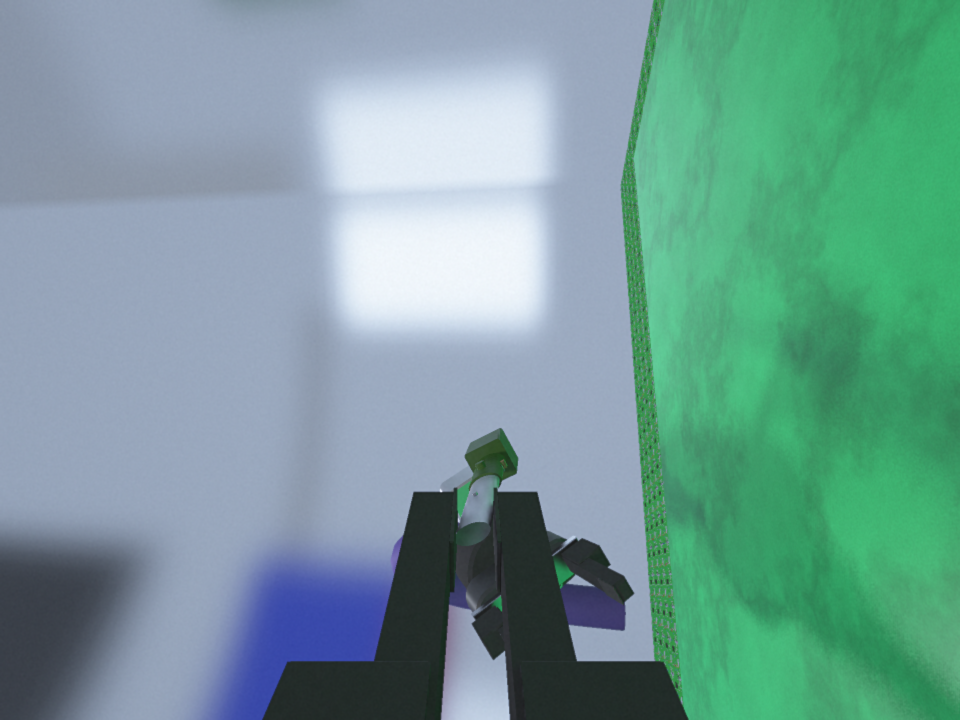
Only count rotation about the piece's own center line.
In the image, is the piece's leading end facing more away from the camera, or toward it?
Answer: away
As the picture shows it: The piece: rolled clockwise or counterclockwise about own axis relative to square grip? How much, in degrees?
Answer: 29° counterclockwise
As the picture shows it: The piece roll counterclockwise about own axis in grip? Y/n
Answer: yes
